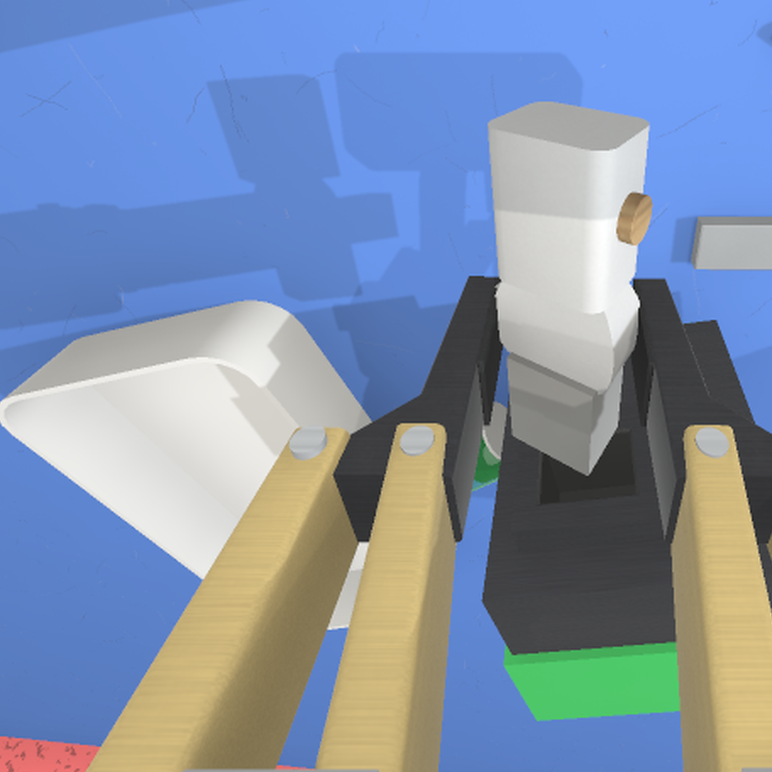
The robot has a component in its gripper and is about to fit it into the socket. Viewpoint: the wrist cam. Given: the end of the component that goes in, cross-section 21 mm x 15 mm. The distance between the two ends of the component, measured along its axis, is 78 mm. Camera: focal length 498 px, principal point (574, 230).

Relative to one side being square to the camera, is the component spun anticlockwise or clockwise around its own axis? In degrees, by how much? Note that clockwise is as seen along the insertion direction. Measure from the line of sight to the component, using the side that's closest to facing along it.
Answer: Clockwise, 30.1 deg
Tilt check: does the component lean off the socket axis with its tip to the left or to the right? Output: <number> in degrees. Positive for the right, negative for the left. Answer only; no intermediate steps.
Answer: -10.5
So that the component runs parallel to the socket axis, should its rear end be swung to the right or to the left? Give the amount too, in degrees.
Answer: Left, 10.5 deg
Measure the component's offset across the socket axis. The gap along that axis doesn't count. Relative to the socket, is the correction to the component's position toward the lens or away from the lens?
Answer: Toward the lens
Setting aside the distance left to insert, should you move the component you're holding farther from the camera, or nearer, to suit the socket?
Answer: Nearer
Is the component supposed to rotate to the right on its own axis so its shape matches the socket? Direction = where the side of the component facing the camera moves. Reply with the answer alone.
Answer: Yes
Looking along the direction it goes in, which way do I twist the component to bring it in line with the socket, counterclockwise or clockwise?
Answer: Twist it 30.1° counterclockwise.
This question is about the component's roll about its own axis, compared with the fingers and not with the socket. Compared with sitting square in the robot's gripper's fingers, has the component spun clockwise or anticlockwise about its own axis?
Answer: Clockwise
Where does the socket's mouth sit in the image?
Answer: (586, 464)
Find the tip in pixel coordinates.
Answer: (565, 433)
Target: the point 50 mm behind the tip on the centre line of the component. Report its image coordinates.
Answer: (567, 263)
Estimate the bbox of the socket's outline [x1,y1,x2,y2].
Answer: [539, 430, 635, 502]
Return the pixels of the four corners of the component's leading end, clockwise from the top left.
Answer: (546, 396), (614, 429), (587, 475), (515, 437)
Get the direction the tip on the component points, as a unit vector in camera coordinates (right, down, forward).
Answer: [-0.02, 0.86, 0.51]
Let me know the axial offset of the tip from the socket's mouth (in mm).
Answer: 6 mm
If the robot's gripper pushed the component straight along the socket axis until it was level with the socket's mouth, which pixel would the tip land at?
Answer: (569, 447)
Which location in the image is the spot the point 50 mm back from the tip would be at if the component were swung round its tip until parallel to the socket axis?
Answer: (519, 268)
